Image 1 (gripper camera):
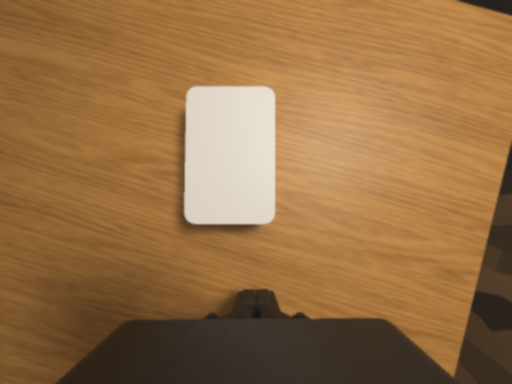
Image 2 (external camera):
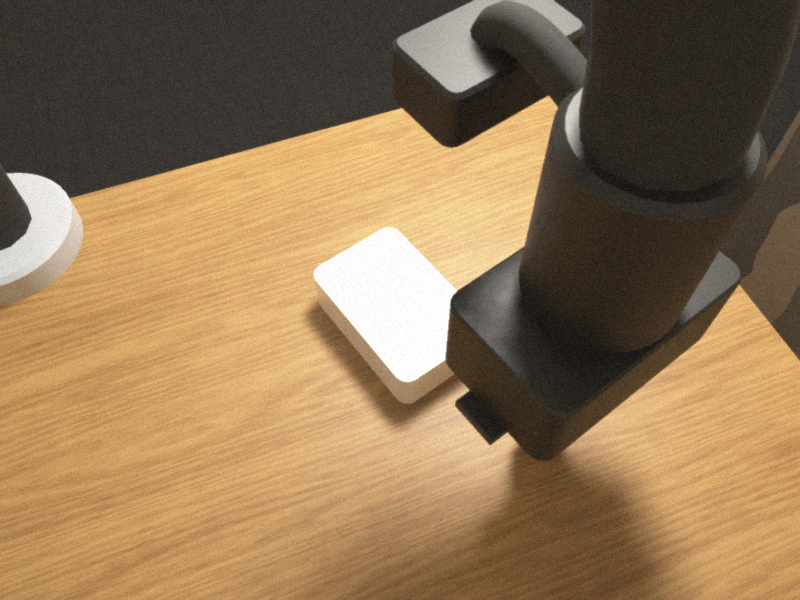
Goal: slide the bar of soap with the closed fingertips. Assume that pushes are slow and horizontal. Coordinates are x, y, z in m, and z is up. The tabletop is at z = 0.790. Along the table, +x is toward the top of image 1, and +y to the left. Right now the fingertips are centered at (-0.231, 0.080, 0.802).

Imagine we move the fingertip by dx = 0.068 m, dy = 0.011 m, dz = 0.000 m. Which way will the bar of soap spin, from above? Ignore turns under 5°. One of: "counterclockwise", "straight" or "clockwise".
straight

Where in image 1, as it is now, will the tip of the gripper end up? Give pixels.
(239, 201)

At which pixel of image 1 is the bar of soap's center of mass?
(232, 158)

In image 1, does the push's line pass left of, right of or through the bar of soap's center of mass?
Through it
